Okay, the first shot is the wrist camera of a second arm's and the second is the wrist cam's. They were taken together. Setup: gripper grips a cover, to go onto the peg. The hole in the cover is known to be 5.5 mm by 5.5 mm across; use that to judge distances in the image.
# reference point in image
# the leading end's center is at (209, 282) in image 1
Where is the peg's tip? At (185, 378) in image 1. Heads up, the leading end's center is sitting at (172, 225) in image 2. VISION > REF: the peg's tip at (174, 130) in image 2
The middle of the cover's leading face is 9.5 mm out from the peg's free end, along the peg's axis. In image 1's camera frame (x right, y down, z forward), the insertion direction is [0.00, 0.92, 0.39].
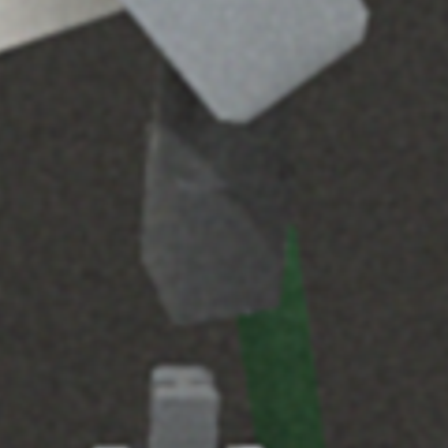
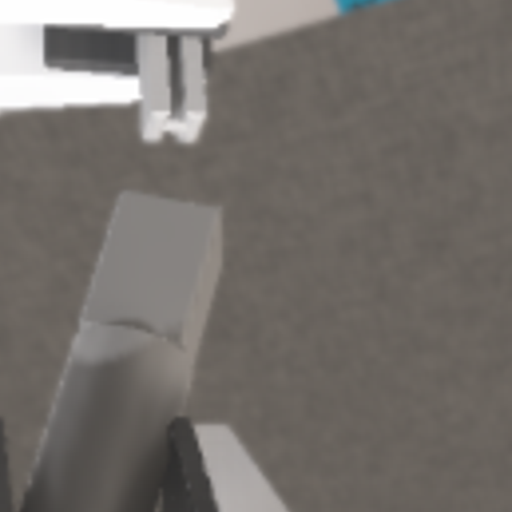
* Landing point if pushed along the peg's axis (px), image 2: (167, 139)
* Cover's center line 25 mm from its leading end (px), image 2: (103, 456)
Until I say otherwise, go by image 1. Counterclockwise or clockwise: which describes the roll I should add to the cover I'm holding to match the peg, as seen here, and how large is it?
Clockwise, 12.5°.
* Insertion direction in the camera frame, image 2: [0.01, -0.87, 0.50]
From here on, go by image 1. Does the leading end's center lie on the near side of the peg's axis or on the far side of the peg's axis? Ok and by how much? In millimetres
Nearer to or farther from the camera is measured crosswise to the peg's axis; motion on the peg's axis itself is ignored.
0 mm
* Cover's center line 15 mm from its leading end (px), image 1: (221, 144)
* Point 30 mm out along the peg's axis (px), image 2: (193, 419)
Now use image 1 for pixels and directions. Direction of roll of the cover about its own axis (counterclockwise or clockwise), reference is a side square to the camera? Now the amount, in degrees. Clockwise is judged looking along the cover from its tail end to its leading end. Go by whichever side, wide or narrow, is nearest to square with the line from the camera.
Counterclockwise, 22.0°
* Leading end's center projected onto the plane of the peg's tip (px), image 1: (204, 380)
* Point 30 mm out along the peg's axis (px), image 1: (198, 53)
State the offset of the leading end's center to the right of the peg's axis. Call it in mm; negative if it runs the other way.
2
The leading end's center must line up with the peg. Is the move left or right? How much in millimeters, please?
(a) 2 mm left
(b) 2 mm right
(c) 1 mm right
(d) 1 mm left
a
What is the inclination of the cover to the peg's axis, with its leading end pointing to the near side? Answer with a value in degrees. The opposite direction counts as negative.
-17.7
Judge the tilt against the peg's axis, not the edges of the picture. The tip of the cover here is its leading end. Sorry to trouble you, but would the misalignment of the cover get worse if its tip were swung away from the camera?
Yes
